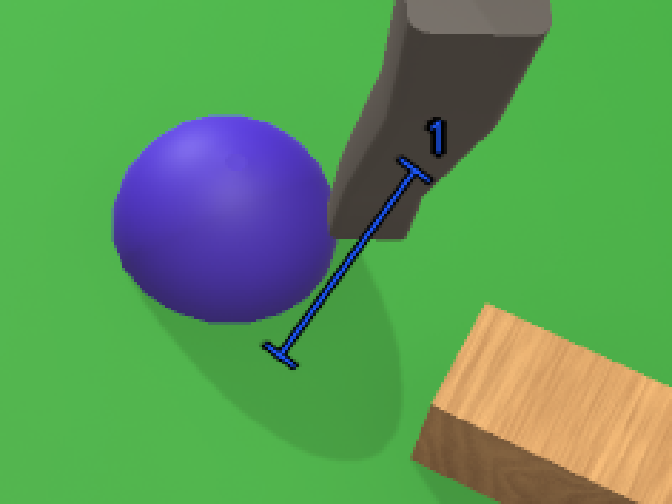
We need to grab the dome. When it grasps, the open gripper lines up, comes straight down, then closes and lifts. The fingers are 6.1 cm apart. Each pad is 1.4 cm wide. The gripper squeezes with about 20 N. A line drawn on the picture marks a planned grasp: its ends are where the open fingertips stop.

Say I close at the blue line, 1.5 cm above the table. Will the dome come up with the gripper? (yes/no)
no
